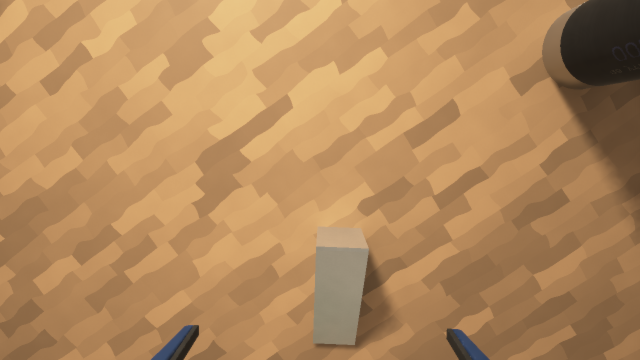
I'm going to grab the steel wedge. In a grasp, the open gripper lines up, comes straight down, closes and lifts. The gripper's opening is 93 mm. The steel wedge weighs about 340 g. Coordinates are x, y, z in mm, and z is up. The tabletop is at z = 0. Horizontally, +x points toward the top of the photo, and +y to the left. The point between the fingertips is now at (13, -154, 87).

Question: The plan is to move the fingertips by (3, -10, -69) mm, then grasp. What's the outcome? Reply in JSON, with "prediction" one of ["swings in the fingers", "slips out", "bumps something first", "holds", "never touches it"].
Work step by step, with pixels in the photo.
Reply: Open fingertips: (260, 255) and (420, 257)
Their height above the table: 18 mm
Way in: clear.
The fingers overlap it by 16 mm from their tips.
Width at the pads: 27 mm
Once gripped, the pads press on it head-on.
Weight: about 340 g
Center of mass: (337, 278), 15 mm horizontally from the middle of where it's gripped
The pads can hold that.
Answer: {"prediction": "holds"}
